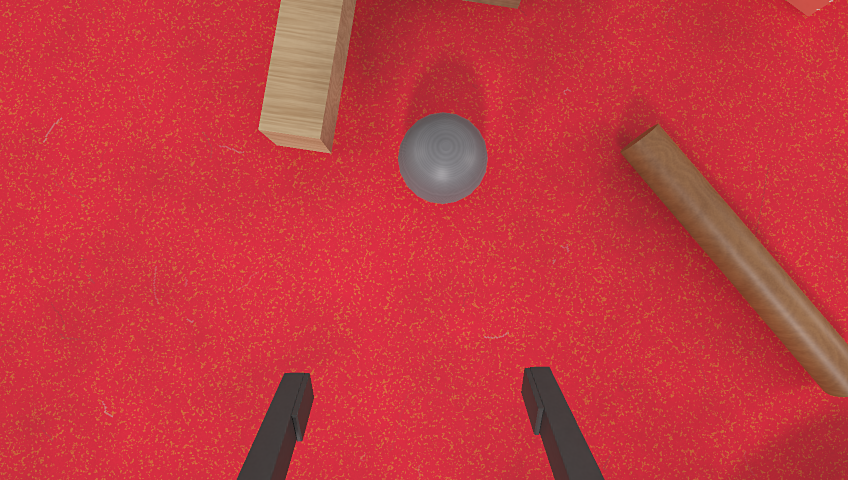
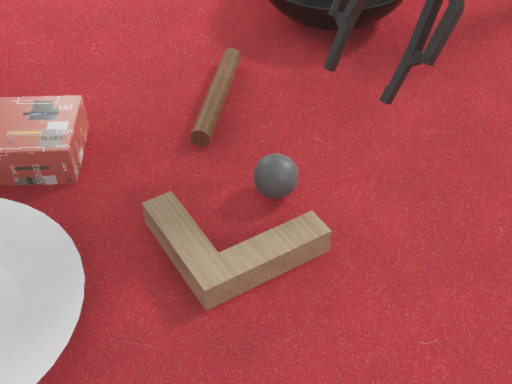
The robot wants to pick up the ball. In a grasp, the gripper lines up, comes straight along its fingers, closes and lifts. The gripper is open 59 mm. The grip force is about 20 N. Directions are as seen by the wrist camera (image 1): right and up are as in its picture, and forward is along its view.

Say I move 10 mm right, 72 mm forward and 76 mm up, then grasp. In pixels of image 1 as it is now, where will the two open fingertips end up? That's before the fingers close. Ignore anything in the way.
(378, 161) and (507, 159)

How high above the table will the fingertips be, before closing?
21 mm

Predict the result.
It's held firmly, and lifts cleanly.

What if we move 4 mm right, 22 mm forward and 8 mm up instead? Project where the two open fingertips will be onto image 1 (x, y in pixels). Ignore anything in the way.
(342, 338) and (519, 334)

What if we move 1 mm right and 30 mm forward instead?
(337, 354) and (504, 350)

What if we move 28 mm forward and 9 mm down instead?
(334, 382) and (502, 378)

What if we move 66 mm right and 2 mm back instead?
(549, 387) and (760, 381)

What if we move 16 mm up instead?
(312, 327) and (522, 322)

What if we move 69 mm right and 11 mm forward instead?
(548, 372) and (737, 367)

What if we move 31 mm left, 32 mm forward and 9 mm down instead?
(250, 379) and (414, 375)
